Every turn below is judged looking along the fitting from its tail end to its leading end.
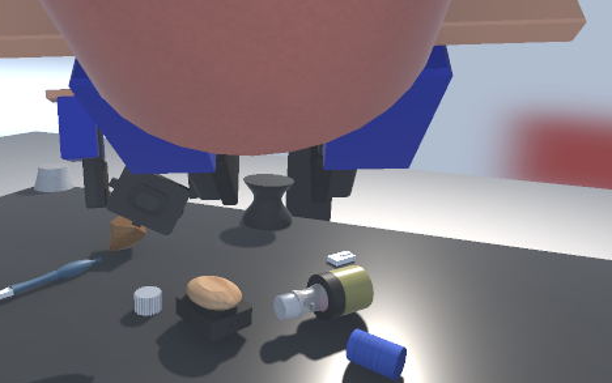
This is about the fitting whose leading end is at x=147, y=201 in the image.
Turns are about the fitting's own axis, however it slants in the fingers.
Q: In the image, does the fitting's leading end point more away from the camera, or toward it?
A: toward
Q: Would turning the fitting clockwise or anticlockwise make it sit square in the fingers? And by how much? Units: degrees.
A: clockwise, 31°
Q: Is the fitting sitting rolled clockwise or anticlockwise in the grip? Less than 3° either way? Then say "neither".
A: anticlockwise
